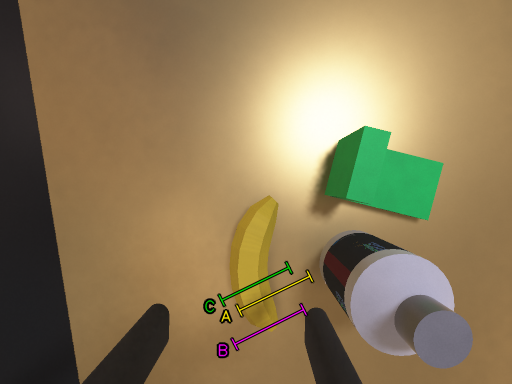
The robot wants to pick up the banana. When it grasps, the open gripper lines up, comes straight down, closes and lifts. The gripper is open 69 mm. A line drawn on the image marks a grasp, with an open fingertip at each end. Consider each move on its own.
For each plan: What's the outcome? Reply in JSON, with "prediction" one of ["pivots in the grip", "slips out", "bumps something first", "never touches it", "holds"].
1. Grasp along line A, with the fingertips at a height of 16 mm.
{"prediction": "bumps something first"}
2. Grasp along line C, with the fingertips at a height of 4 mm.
{"prediction": "holds"}
